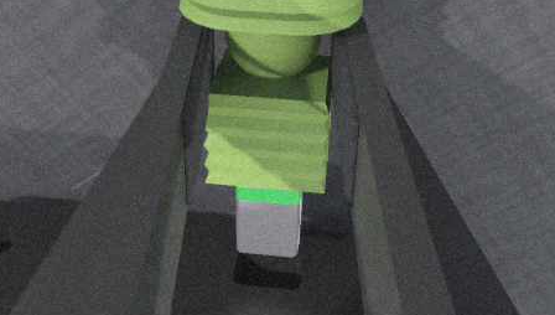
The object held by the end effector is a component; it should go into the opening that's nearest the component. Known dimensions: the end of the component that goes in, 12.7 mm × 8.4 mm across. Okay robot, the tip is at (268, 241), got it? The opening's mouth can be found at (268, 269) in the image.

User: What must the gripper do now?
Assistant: It's lined up and straight, so guide it straight in.
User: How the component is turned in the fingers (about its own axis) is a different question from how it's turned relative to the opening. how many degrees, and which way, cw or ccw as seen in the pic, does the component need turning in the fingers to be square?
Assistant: 6.3° ccw
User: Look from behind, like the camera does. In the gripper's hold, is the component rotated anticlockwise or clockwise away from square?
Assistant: It's rotated clockwise by 6.3 degrees.
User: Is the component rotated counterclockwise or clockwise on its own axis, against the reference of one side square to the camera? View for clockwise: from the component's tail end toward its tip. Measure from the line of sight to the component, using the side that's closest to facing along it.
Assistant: Clockwise
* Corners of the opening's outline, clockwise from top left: (239, 249), (303, 255), (299, 290), (231, 283)
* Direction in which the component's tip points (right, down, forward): [-0.02, 0.89, 0.46]
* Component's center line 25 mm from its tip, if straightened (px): (270, 142)
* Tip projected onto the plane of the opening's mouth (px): (268, 270)
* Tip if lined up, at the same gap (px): (269, 240)
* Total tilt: 0.0 deg
